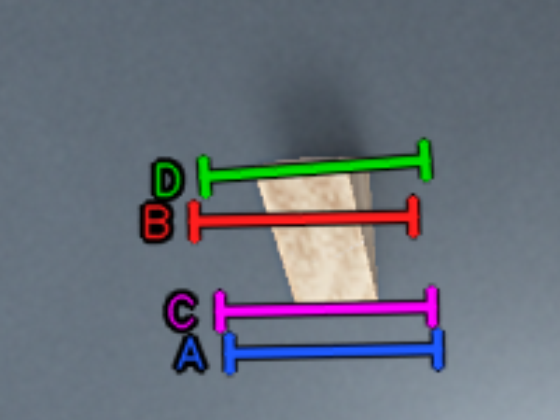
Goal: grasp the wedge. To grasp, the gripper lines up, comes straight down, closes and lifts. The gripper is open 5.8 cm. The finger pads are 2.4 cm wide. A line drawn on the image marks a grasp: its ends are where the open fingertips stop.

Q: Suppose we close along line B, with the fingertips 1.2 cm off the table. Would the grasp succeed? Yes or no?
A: Yes
